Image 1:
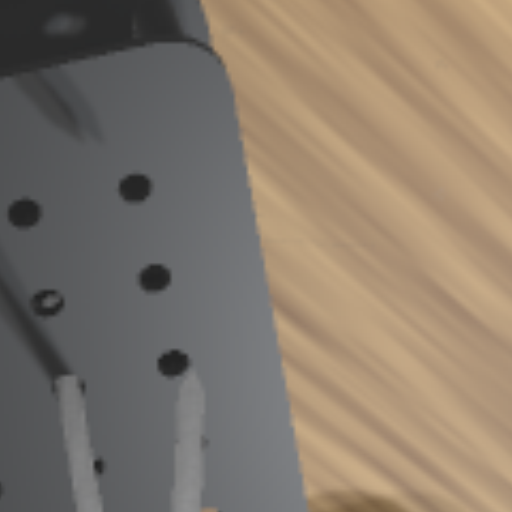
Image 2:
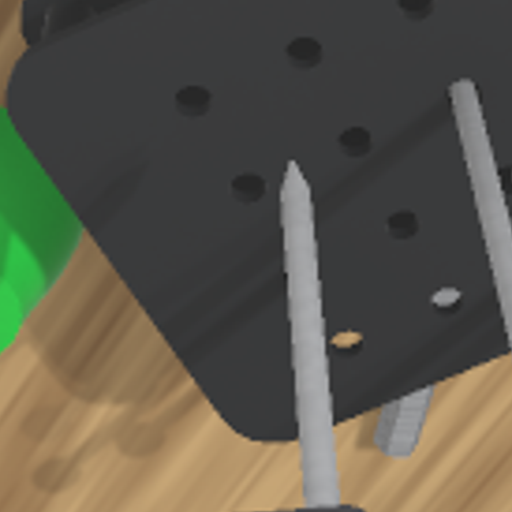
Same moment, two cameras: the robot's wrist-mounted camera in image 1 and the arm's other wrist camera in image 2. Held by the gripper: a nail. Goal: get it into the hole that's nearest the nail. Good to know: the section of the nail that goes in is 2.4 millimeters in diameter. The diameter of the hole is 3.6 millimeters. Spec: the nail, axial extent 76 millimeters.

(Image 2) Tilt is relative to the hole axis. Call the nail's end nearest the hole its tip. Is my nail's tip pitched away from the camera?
No.

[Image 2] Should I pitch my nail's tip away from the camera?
Yes.

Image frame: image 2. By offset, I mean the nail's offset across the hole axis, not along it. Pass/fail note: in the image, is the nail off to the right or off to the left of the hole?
Off to the left

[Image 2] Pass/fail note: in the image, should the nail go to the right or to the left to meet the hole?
To the right

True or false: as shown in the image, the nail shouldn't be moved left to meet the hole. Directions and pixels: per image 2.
True
